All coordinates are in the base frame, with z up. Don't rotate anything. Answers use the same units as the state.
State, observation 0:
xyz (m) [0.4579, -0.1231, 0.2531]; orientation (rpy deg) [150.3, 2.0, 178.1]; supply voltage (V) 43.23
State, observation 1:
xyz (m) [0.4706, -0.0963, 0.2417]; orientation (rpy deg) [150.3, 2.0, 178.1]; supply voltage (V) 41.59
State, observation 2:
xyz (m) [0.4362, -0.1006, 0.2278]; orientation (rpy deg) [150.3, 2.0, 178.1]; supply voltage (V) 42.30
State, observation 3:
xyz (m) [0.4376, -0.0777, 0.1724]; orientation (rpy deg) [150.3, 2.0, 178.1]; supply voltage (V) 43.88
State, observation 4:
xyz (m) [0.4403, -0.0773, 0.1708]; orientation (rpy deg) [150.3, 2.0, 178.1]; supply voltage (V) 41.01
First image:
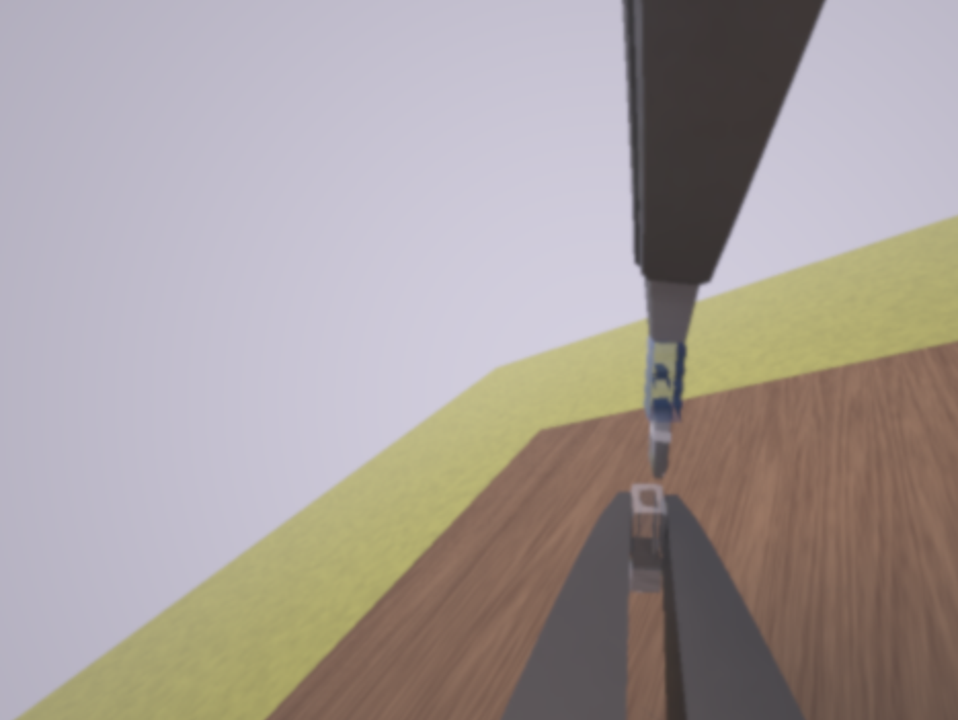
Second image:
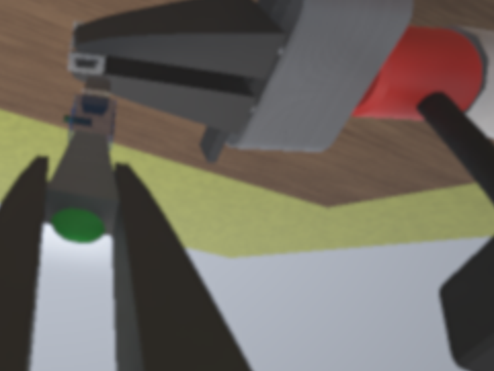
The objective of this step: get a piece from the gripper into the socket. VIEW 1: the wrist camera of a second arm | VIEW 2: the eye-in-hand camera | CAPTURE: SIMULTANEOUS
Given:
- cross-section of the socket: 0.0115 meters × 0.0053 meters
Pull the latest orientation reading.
[150.3, 2.0, 178.1]

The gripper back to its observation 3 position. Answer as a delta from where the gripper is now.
[-0.0027, -0.0004, 0.0016]
